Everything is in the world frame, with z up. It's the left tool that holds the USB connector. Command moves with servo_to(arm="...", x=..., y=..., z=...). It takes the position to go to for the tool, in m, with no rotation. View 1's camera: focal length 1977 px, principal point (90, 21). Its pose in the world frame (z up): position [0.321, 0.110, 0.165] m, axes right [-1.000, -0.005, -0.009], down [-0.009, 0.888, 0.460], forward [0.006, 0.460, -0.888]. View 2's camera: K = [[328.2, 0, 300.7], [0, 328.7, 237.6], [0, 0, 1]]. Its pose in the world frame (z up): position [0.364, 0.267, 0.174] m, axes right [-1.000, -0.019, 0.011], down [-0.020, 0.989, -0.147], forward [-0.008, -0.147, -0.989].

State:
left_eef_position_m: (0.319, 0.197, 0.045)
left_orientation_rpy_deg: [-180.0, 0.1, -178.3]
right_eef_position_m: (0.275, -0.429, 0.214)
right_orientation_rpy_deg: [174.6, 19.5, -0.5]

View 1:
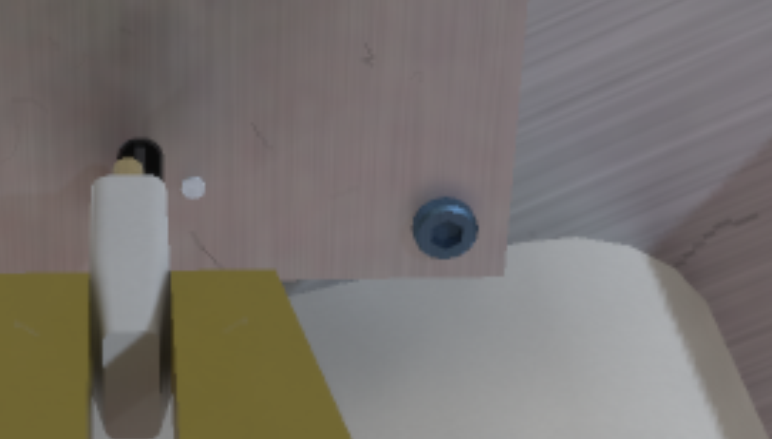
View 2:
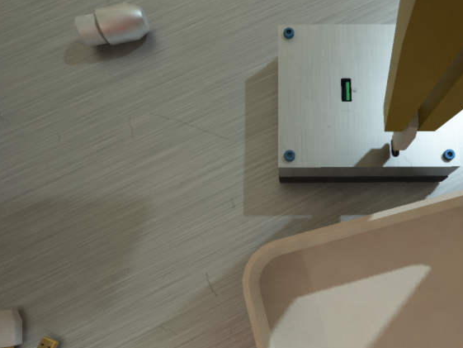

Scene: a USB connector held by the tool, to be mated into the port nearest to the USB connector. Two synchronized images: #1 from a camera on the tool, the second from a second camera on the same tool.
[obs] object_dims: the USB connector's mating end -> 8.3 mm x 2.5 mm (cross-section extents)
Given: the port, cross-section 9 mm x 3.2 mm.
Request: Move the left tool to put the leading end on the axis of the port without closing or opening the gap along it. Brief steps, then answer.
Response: Now at (0.319, 0.197, 0.045)
Move by (-0.001, 0.001, 0.000)
x: 0.319 - 0.001 = 0.318
y: 0.197 + 0.001 = 0.198
z: 0.045 + 0.000 = 0.045
Final answer: servo_to(arm="left", x=0.318, y=0.198, z=0.045)
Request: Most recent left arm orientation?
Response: [-180.0, 0.1, -178.3]
